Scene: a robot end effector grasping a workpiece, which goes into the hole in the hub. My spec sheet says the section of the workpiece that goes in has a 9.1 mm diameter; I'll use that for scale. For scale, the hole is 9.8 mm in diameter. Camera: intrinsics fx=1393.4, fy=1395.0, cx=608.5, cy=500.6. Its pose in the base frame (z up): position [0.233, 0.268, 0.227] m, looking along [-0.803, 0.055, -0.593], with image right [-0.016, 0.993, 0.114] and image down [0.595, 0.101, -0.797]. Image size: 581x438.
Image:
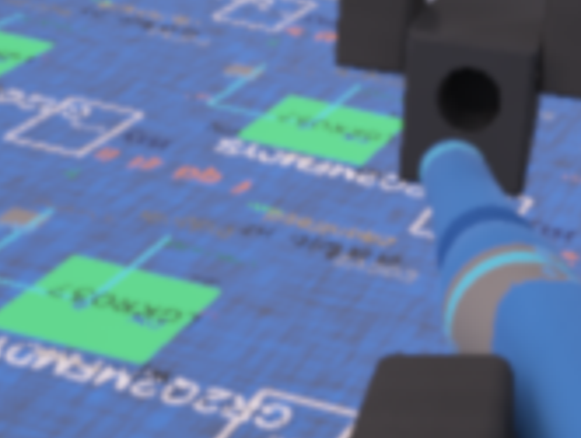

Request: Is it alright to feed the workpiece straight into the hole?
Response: Not yet. Tilt the workpiece's rear end 13° left and 3° up in the image, pivoting on its tip. Shift the workpiece 4 mm up in the image. Then guide it straight in.

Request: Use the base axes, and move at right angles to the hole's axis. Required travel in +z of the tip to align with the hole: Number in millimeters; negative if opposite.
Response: +4

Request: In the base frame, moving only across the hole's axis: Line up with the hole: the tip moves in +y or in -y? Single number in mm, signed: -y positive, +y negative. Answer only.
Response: +1

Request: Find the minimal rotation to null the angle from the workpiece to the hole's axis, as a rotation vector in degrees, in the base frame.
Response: [2, -1, -13]

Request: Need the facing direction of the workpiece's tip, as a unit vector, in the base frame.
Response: [-0.97, -0.22, -0.13]
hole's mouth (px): [468, 100]
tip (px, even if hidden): [452, 173]
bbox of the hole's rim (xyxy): [436, 67, 501, 133]
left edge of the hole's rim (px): [436, 100]
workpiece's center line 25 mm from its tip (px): [480, 235]
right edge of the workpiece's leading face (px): [484, 171]
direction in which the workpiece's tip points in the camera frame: [-0.22, -0.49, 0.84]
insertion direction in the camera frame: [0.00, -0.46, 0.89]
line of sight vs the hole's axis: 13°
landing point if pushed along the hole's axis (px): [471, 126]
